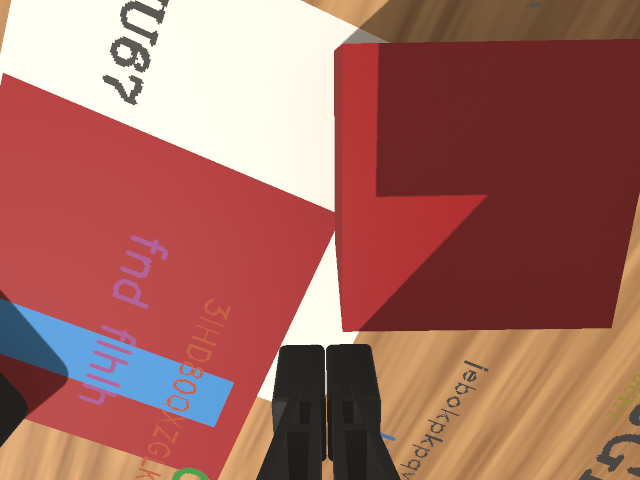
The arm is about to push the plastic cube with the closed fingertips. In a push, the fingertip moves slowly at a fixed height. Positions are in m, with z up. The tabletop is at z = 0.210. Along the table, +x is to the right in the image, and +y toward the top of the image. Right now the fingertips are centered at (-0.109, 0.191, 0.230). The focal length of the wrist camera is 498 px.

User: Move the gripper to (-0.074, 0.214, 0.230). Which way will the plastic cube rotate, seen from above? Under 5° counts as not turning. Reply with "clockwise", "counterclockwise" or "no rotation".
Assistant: counterclockwise

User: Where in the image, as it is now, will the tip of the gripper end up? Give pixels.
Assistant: (514, 265)

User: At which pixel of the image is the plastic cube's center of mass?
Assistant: (453, 169)
